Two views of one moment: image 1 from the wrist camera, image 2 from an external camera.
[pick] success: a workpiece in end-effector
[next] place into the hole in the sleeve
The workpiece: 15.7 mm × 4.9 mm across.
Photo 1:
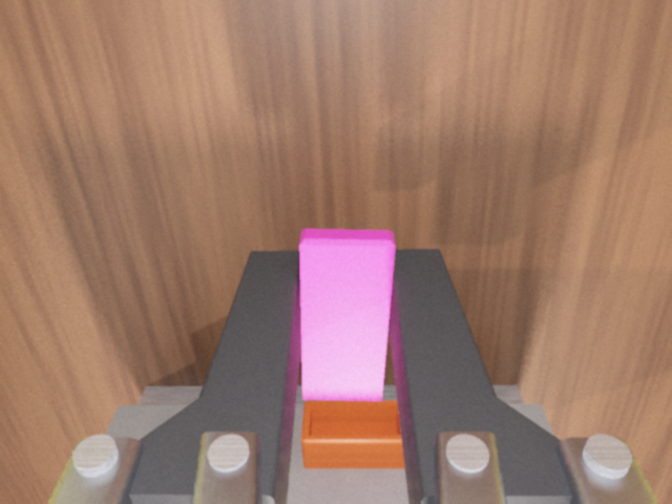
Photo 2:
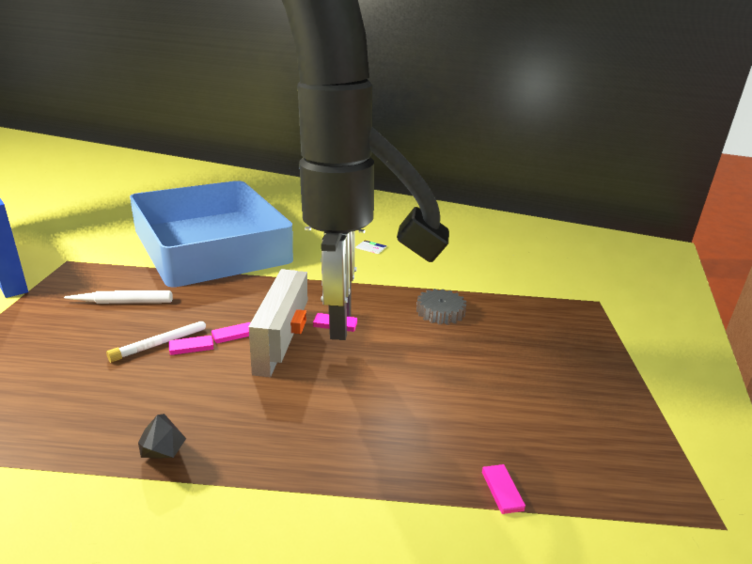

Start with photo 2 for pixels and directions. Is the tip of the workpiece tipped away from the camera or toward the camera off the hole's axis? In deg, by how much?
1.8° away
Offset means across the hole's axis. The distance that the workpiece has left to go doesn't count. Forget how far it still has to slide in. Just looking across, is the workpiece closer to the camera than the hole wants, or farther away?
farther away
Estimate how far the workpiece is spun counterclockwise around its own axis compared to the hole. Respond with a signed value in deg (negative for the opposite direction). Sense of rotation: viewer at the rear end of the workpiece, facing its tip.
0.0
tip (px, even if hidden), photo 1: [342, 393]
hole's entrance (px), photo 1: [354, 419]
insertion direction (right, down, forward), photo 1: [0.03, 0.85, 0.52]
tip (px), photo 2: [314, 319]
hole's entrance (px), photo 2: [303, 322]
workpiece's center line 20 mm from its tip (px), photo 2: [336, 322]
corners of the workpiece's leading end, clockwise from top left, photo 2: [316, 314], [316, 317], [312, 325], [312, 322]
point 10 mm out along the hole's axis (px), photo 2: [314, 323]
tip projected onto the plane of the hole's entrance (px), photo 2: [304, 318]
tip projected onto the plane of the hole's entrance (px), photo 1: [342, 426]
